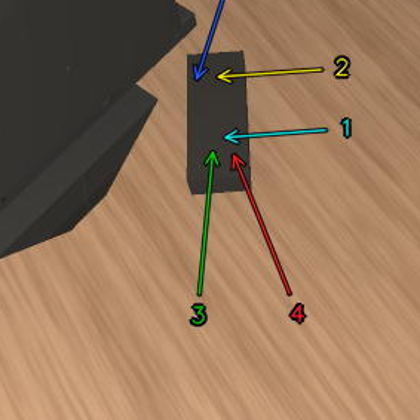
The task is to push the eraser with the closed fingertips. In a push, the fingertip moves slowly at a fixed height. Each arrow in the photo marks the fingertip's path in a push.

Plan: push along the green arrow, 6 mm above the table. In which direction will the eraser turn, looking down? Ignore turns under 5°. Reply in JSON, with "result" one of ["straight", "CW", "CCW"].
{"result": "straight"}
